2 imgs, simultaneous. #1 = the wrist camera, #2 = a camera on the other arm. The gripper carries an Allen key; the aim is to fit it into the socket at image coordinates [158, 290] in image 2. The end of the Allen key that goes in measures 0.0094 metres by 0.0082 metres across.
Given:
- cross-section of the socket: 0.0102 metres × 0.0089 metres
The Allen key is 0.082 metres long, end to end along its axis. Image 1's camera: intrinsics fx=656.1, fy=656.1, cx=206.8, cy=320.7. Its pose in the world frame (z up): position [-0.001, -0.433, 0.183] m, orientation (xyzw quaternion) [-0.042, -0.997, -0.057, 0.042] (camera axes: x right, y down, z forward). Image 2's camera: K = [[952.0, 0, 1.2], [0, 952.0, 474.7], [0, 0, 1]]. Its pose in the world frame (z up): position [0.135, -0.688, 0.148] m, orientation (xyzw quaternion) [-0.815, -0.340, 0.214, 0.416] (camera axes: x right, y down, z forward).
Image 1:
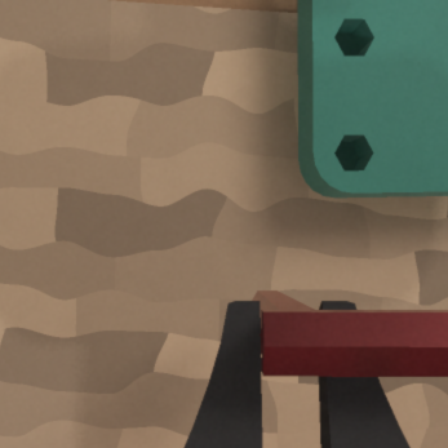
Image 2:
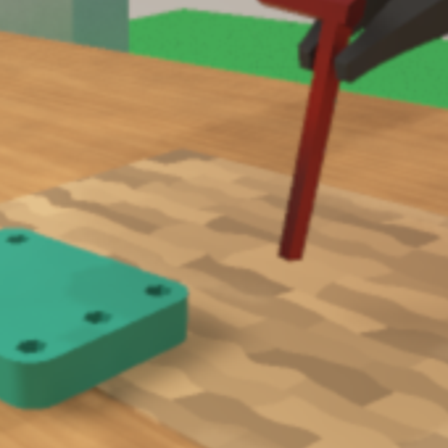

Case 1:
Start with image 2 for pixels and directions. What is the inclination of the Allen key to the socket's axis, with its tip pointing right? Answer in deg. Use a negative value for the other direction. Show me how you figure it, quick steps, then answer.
Tip at [290, 256]
50 mm back along its center line: [321, 105]
If it were straight, that would be at [307, 99]
The difference has a component of 13.4 px right
At about 3.45 px/mm, that's 13.4 / 3.45 = 3.9 mm
Its rear end leans asin(3.9 / 50) = 4° that way, so its tip points left
So: -4
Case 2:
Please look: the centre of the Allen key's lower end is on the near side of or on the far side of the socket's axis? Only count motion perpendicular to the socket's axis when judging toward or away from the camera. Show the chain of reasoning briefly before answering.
Image 2: tip at [290, 256], socket at [158, 290]
Image 1: tip at [267, 306], socket at [354, 152]
Let g be the gap along the axis, d the offset away from image 2's camera, and s the offset to the right in image 2
s ≈ 42.4 mm
In image 2 it looks 11.2 mm out along the axis: 0.92 g + 0.4 d - 0.03 s = 11.2
In image 1 it looks 25.1 mm across the axis (down is positive): 0.97 d + 0.25 s = 25.1
Solving: g = 7.1 mm, d = 14.9 mm
So: Far side
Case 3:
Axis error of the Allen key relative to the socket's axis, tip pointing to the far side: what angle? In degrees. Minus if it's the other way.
6
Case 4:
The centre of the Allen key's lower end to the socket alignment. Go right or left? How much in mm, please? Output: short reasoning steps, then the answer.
Tip at [290, 256], socket at [158, 290]
Gap along the axis ≈ 7.0 mm
Pushed straight in, it lands at [288, 276]
Its miss has a component of 128.9 px right
Scale that way ≈ 3.04 px/mm
Offset = 128.9 / 3.04 = 42.4 mm
So: Left, 42.4 mm
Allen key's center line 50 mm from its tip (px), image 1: [282, 324]
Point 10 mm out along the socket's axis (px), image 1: [367, 146]
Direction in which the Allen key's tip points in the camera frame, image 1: [0.04, -0.08, 1.00]
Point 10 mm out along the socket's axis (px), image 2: [158, 262]
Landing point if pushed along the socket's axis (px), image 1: [262, 304]
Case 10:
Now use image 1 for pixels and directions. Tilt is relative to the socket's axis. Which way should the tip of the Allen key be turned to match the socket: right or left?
Left
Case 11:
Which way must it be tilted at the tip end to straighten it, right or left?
left
